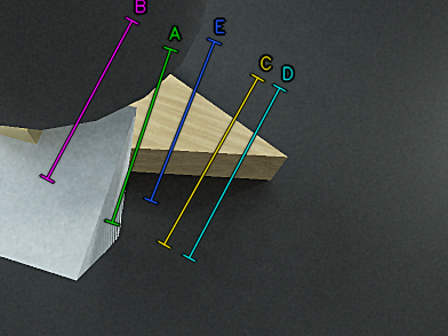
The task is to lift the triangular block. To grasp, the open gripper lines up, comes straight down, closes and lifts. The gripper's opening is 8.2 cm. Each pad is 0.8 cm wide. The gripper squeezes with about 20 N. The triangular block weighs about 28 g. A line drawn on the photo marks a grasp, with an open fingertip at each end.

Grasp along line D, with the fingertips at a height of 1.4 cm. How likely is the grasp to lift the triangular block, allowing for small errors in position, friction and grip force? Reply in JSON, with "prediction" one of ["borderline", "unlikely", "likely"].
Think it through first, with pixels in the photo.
Open fingertips: (189, 257) and (279, 87)
Way in: clear.
The fingers overlap it by 1.4 cm from their tips.
Width at the pads: 1.1 cm
Once gripped, the pads press on it about 20° from head-on.
Weight: about 28 g
Center of mass: (167, 128), 3.3 cm horizontally from the middle of where it's gripped
The pads can hold that.
Answer: {"prediction": "likely"}
